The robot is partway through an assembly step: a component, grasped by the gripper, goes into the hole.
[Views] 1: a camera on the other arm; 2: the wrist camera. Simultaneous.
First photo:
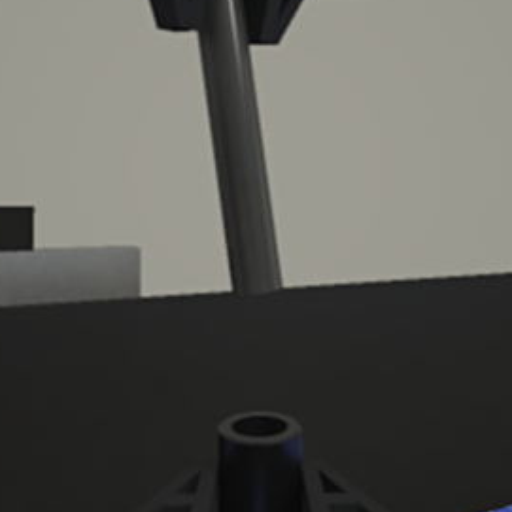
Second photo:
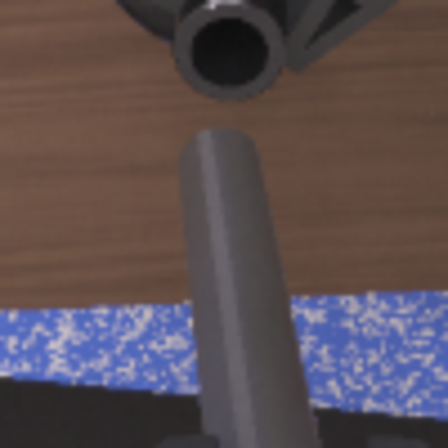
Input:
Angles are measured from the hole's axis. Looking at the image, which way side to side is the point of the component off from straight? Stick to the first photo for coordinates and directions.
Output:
Right

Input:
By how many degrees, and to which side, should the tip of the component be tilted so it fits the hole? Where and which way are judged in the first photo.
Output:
7° to the left

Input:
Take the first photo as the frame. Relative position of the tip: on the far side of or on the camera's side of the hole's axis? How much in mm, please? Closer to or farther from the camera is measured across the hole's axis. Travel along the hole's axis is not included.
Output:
0 mm

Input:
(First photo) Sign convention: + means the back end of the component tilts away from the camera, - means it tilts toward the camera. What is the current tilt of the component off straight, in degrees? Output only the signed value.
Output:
-4

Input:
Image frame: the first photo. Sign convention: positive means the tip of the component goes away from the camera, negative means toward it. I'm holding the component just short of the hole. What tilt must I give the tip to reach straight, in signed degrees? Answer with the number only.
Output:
-4
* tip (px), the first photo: (257, 288)
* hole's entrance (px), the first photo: (259, 425)
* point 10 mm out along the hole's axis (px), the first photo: (259, 375)
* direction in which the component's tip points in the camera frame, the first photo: [0.14, 0.99, -0.04]
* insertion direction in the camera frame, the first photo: [0.01, 0.99, -0.11]
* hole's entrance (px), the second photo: (229, 52)
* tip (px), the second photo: (219, 164)
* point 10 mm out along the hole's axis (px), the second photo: (225, 88)
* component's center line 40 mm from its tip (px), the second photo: (255, 401)
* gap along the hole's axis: 28 mm
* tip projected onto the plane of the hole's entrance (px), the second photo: (229, 55)
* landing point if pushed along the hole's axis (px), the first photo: (258, 425)

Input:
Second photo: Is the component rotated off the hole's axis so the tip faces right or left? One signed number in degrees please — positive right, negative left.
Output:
-8

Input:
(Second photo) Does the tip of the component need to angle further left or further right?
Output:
Further right
